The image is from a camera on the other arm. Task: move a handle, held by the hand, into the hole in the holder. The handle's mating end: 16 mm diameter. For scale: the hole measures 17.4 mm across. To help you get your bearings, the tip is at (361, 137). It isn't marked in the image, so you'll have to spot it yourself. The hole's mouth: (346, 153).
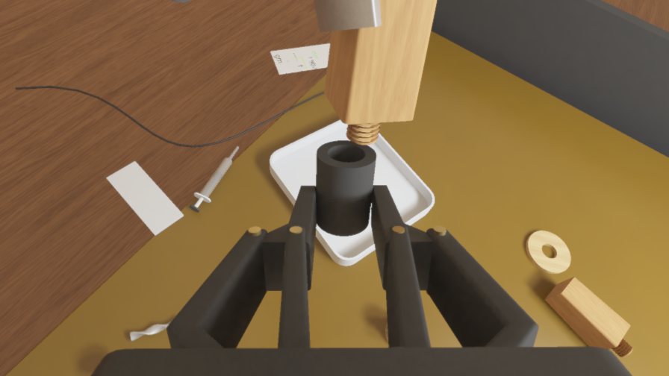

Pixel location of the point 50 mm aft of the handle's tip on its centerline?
(378, 29)
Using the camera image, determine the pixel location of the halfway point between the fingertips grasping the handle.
(379, 22)
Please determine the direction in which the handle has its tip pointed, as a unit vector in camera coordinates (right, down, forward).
[-0.09, 0.79, 0.61]
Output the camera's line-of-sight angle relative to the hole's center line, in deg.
62.6 degrees
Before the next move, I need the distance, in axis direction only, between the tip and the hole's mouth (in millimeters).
3.2 mm
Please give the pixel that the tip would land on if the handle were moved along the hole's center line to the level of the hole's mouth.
(361, 142)
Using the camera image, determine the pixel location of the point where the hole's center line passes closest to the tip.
(346, 147)
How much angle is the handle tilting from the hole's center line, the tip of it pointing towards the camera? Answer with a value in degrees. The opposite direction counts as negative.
-5.4
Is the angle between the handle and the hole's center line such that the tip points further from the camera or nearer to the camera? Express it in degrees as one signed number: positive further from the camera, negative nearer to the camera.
5.4
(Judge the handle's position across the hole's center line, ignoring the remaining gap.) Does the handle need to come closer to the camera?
Yes.
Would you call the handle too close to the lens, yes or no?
No
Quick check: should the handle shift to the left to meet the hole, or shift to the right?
It should shift to the left.
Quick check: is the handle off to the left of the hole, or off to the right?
It's off to the right.
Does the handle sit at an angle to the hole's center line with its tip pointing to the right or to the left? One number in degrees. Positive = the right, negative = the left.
-3.4
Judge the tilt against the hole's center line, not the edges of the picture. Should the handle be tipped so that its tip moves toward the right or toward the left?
Its tip should move toward the right.
